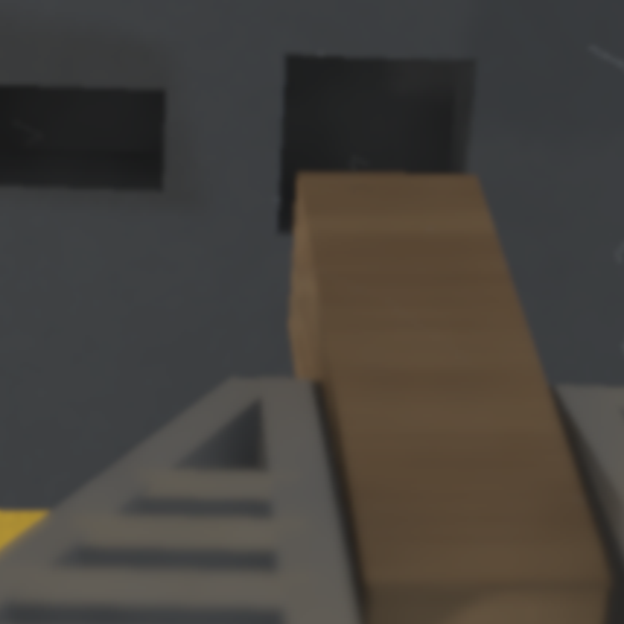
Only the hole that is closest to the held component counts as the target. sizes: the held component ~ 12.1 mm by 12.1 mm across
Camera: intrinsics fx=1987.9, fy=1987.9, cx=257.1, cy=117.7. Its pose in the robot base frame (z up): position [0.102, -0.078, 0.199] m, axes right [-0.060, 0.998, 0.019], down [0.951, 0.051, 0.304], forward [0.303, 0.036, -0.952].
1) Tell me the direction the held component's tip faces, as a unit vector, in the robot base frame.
[-0.15, -0.05, -0.99]
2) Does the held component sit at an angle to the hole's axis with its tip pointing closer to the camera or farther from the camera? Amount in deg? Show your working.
If it were straight, the held component would be seen about 22° from end-on
It's seen about 31° from end-on
Its back end leans 31 - 22 = 9° farther from the camera, so its tip points closer to the camera
Answer: 9° closer
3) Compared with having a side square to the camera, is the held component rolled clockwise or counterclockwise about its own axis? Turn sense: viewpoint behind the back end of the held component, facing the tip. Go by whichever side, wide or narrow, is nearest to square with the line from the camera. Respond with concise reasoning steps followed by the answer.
Across its tip, its midline runs from [293, 248] to [467, 250]
Square to the camera, that would run from [295, 268] to [466, 230]
So it's rolled about 15° clockwise
Answer: Clockwise
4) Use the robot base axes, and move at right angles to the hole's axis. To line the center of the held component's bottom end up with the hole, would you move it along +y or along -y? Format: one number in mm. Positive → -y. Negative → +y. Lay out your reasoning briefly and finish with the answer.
Move right ≈ 1.1 mm, along [-0.28, 0.96, 0.00]
Move farther from the camera ≈ -3.4 mm, along [0.96, 0.28, 0.00]
y: 1.1 × 0.96 + -3.4 × 0.28 = 0.1 mm
Answer: -0.1
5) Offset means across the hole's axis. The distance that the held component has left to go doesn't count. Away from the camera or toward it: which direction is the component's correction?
Toward the camera.
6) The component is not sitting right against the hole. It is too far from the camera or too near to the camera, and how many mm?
Too far from the camera, by 3.4 mm.
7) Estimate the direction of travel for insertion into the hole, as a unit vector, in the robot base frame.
[0.00, 0.00, -1.00]
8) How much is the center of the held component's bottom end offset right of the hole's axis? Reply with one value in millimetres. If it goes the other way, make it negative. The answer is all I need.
-1.1
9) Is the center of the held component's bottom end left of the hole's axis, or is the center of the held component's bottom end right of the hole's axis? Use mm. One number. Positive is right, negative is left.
-1.1
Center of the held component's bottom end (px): [380, 249]
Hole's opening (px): [374, 147]
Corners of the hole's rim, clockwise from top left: [285, 54], [474, 61], [460, 238], [276, 232]
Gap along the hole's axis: 11.4 mm
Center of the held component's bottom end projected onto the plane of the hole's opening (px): [368, 193]
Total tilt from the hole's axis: 9°
